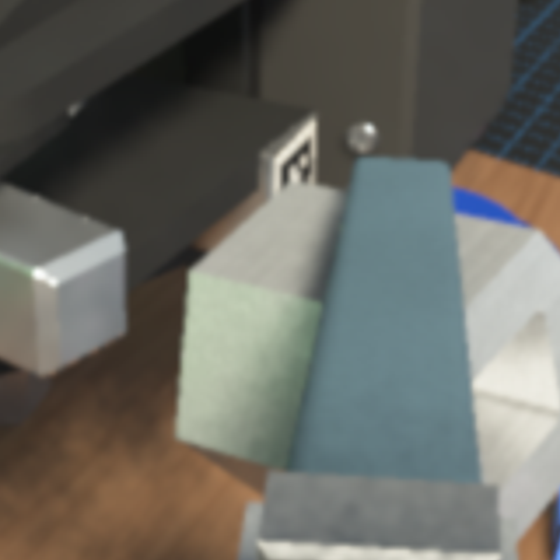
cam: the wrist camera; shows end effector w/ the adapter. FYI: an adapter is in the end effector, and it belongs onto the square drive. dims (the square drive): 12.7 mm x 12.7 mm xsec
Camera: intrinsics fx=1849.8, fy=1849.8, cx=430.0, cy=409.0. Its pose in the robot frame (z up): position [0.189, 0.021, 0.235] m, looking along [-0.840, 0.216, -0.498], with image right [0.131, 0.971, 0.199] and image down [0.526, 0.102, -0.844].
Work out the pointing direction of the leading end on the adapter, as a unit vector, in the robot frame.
[-0.66, -0.71, -0.24]
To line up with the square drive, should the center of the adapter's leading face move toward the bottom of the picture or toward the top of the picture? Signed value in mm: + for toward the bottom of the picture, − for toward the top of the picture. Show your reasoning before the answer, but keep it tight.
Leading end at [273, 340], square drive at [92, 309]
Gap along the axis ≈ 20.5 mm
Pushed straight on, it lands at [119, 275]
Its miss has a component of 42.3 px toward the top of the picture
Scale that way ≈ 9.69 px/mm
Offset = 42.3 / 9.69 = 4.4 mm
=> 4.4
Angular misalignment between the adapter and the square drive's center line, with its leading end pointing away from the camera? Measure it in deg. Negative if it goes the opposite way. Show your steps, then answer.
Leading end at [273, 340]
20 mm back along its center line: [441, 383]
If it were straight, that would be at [439, 411]
The difference has a component of 7.3 px nearer to the camera
At about 4.95 px/mm, that's 7.3 / 4.95 = 1.5 mm
Its back end leans asin(1.5 / 20) = 4° that way, so its leading end points further from the camera
=> 4
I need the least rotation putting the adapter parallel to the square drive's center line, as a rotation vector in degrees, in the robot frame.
[-6, 5, 0]
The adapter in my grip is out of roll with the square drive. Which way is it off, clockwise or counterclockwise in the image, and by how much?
Counterclockwise, by 13°.
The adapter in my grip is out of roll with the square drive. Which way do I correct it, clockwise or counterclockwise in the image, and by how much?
Clockwise, by 13°.
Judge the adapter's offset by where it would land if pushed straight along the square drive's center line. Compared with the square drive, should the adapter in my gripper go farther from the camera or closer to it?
It should go closer to the camera.
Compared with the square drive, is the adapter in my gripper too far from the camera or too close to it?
It's too far from the camera.
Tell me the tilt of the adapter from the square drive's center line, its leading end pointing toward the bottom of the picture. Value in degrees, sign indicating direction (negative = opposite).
7
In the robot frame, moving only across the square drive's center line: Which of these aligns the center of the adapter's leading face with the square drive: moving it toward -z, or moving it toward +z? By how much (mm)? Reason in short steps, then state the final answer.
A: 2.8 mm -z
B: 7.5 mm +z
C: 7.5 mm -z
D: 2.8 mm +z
Move toward the bottom of the picture ≈ 4.4 mm, along [0.44, -0.29, -0.85]
Move further from the camera ≈ -1.9 mm, along [-0.59, 0.62, -0.52]
z: 4.4 × -0.85 + -1.9 × -0.52 = -2.8 mm
=> A
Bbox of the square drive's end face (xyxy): [52, 245, 129, 373]
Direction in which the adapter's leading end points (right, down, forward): [-0.82, -0.22, 0.52]
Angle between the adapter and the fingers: 57°
